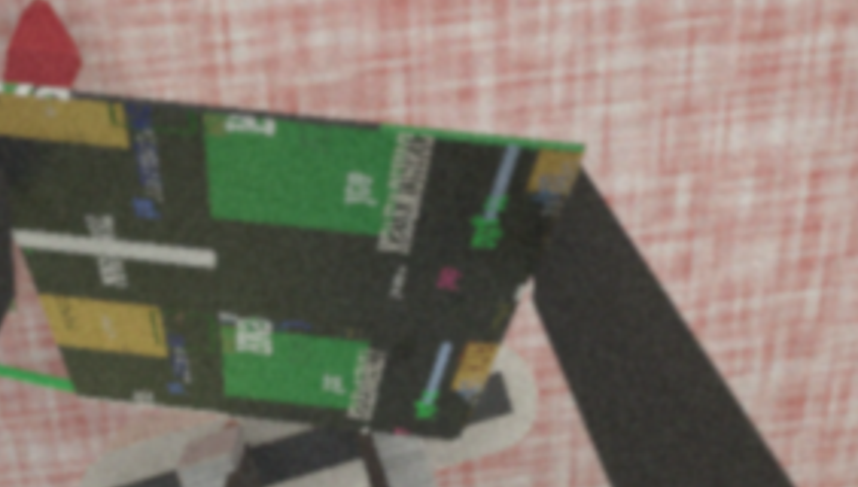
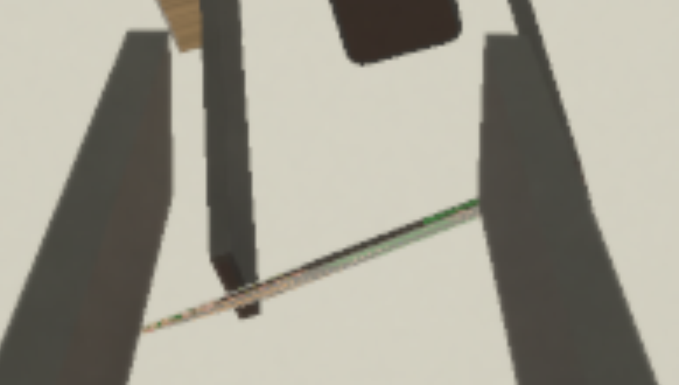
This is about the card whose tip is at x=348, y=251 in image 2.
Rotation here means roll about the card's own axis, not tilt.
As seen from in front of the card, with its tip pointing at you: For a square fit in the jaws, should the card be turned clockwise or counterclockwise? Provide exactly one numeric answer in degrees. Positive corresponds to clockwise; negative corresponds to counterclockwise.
6
